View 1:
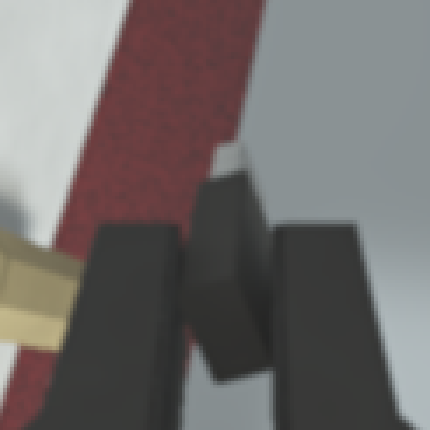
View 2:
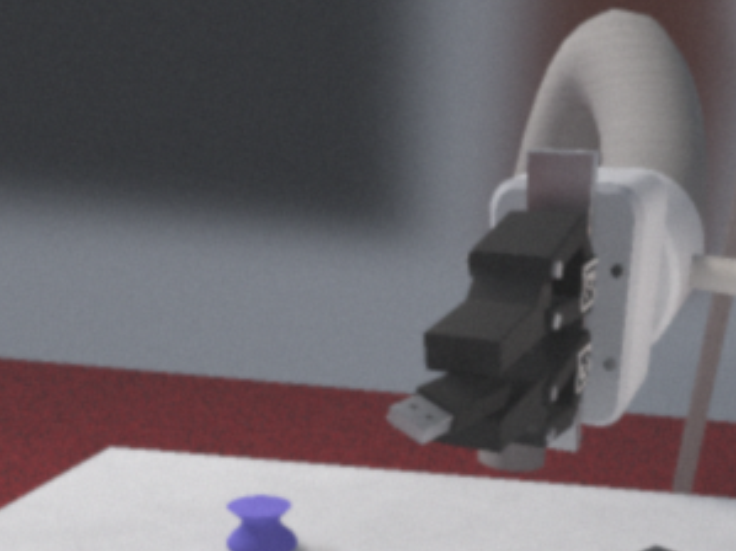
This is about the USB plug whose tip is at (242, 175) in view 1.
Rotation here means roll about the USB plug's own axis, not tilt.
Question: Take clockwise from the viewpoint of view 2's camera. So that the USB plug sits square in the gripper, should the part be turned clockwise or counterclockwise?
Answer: counterclockwise
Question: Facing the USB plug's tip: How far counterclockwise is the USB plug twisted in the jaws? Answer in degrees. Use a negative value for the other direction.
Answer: -20
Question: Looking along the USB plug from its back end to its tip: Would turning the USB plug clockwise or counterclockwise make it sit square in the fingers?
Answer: clockwise
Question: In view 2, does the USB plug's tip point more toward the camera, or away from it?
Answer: toward
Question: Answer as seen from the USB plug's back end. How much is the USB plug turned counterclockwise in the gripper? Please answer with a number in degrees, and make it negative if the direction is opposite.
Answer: 20
